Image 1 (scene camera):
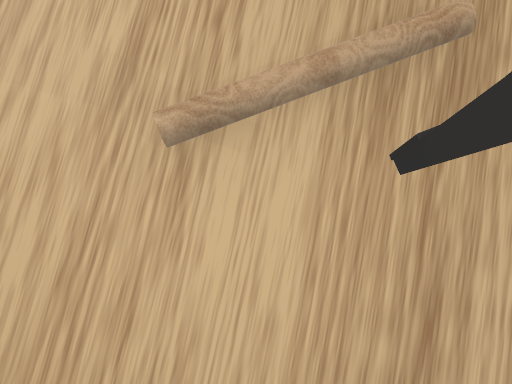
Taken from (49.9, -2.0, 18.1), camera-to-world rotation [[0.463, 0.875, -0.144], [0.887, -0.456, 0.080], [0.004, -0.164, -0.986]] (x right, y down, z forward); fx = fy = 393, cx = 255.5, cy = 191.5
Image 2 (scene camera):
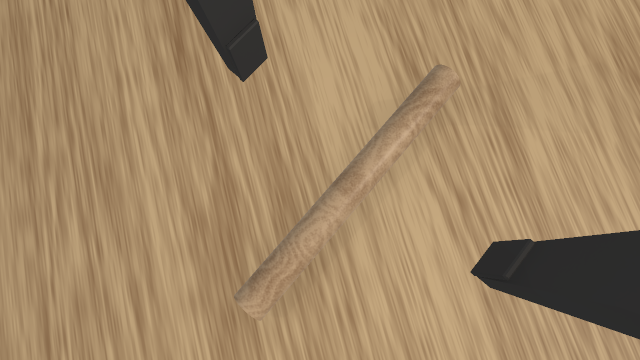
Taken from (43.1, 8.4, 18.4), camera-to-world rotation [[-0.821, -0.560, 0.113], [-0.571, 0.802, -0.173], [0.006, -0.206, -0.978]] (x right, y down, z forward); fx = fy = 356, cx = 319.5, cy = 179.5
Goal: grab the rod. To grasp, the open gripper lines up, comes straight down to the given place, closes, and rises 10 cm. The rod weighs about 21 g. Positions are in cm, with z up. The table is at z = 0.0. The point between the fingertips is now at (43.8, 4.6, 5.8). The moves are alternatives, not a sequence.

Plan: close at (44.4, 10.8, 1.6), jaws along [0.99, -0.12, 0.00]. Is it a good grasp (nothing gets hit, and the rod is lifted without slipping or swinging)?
No.

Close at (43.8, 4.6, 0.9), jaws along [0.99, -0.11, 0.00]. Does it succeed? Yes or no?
Yes

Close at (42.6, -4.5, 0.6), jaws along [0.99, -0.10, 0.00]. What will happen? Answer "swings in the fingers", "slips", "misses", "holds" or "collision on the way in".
misses
